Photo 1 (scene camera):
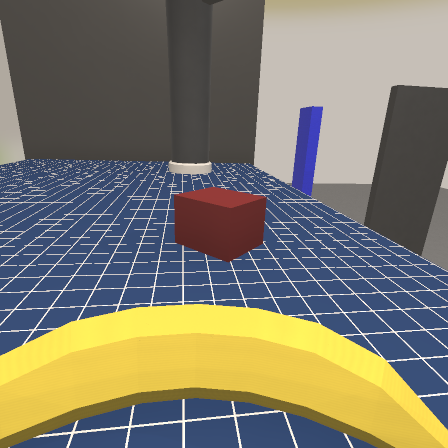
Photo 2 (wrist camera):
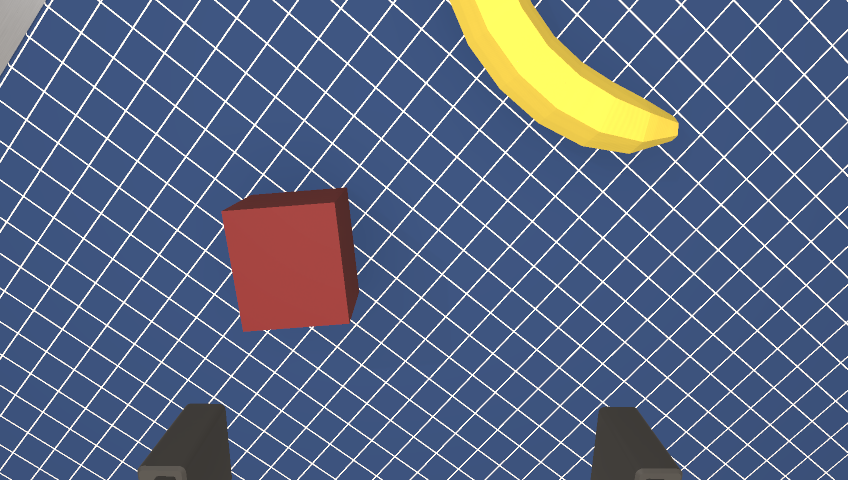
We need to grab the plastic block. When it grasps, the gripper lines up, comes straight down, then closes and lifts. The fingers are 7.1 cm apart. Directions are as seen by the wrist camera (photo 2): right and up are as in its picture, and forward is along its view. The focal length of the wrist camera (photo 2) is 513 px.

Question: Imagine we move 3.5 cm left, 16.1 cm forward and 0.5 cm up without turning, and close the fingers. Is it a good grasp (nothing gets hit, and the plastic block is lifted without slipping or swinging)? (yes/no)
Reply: no

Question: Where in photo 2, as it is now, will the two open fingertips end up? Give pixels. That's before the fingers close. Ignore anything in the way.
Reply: (280, 307) and (419, 308)
